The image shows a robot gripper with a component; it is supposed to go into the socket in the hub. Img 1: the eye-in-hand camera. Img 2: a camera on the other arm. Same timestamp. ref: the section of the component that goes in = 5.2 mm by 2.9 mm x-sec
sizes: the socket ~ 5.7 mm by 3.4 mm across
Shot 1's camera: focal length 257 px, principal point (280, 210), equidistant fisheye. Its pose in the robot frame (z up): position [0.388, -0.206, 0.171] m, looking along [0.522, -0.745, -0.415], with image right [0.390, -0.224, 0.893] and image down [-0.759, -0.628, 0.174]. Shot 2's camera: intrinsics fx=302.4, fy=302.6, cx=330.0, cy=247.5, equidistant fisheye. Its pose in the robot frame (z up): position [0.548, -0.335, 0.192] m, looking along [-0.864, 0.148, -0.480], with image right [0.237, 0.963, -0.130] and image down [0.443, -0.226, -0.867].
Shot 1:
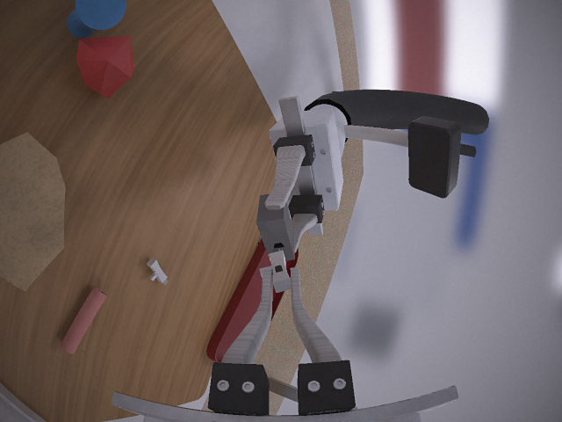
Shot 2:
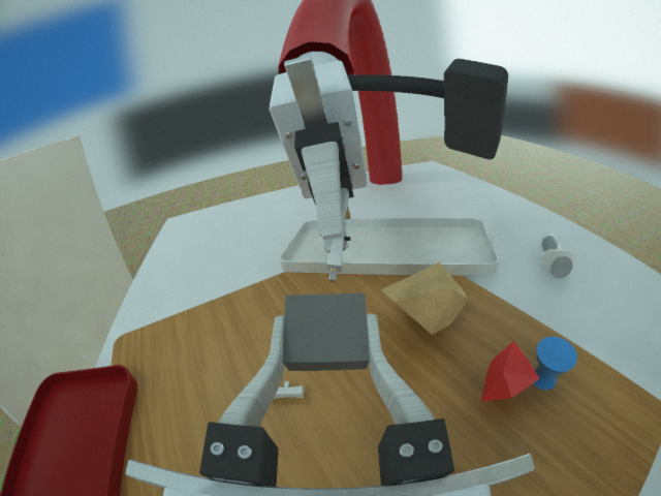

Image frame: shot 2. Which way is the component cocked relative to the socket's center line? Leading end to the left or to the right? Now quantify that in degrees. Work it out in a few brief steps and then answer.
Leading end at (332, 281)
20 mm back along its center line: (338, 240)
If it were straight, that would be at (331, 244)
The difference has a component of 6.5 px to the right
At about 2.14 px/mm, that's 6.5 / 2.14 = 3.0 mm
Its rear end leans asin(3.0 / 20) = 9° that way, so its leading end points to the left
Answer: left, 9 deg
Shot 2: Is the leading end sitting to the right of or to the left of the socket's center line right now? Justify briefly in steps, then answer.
Leading end at (332, 281), socket at (319, 301)
Gap along the axis ≈ 9.7 mm
Pushed straight in, it lands at (333, 301)
Its miss has a component of 13.1 px to the right
Scale that way ≈ 2.38 px/mm
Offset = 13.1 / 2.38 = 5.5 mm
Answer: right
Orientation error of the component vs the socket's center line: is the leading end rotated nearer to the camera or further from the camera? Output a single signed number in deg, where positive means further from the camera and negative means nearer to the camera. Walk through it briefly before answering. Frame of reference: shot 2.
Leading end at (332, 281)
20 mm back along its center line: (338, 240)
If it were straight, that would be at (331, 244)
The difference has a component of 4.6 px nearer to the camera
At about 1.27 px/mm, that's 4.6 / 1.27 = 3.6 mm
Its rear end leans asin(3.6 / 20) = 10° that way, so its leading end points further from the camera
Answer: 10
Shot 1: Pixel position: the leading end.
(275, 250)
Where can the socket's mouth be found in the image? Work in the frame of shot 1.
(278, 245)
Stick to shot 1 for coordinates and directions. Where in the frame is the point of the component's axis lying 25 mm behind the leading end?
(281, 280)
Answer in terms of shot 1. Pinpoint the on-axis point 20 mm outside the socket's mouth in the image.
(277, 272)
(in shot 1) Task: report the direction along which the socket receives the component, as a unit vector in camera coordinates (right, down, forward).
[0.01, -0.58, 0.82]
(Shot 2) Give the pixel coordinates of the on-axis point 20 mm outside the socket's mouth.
(319, 261)
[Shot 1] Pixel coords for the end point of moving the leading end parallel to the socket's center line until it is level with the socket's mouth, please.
(276, 238)
